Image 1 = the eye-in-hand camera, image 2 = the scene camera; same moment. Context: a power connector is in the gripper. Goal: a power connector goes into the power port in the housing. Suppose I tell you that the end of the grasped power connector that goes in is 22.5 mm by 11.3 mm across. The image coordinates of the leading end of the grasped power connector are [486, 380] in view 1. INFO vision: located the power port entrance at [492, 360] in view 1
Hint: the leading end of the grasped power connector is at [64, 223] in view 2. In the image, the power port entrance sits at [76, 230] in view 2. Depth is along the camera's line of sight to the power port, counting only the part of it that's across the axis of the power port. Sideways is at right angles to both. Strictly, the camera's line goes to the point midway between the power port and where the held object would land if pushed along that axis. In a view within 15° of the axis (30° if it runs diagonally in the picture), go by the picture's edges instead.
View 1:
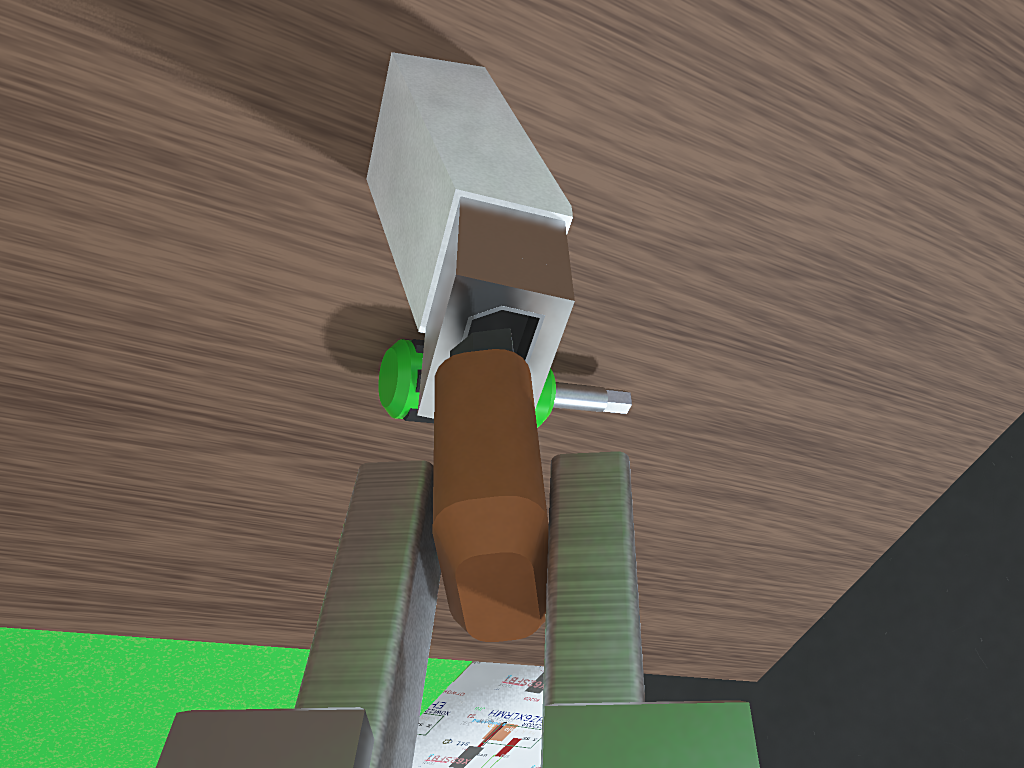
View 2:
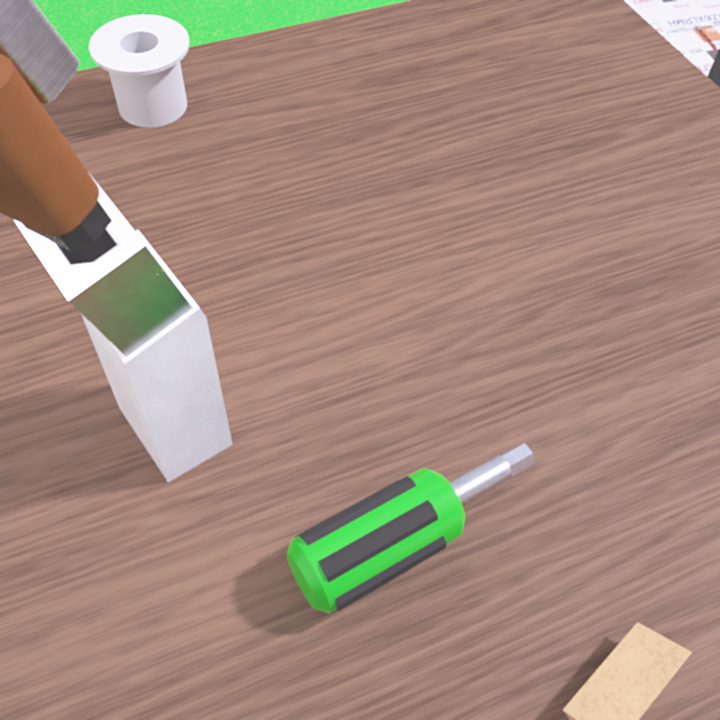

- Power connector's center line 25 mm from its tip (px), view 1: [491, 472]

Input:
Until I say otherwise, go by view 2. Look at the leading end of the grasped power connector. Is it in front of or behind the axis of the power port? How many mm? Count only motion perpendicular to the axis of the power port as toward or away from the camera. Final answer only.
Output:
1.0 mm in front

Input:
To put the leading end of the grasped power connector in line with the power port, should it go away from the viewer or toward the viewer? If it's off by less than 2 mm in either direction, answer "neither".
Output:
neither
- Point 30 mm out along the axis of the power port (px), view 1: [492, 468]

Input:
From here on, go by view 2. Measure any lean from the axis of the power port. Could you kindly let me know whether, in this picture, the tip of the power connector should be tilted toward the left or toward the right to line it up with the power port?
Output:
The tip should be tilted toward the right.

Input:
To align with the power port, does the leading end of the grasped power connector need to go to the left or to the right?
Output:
Right

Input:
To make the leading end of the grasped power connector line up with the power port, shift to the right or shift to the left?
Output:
Right
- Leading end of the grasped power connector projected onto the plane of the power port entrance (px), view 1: [486, 364]
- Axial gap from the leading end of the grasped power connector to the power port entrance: 5.2 mm
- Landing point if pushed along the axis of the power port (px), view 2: [75, 235]
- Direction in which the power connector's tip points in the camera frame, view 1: [-0.05, -0.60, 0.79]
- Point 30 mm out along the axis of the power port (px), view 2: [5, 149]

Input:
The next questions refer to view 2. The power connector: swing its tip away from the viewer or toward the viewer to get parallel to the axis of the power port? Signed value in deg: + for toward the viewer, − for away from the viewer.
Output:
-0.7

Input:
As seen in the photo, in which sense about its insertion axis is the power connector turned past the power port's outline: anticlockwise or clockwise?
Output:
anticlockwise

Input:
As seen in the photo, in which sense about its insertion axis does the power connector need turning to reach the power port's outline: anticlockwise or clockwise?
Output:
clockwise
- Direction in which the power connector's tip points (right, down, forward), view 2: [0.17, 0.47, 0.87]
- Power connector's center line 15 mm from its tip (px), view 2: [31, 181]
